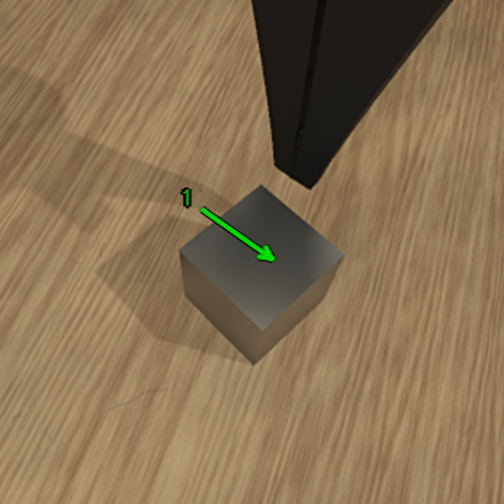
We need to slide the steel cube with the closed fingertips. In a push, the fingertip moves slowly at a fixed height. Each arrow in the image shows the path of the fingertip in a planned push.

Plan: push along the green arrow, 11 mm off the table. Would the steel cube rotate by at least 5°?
Yes.
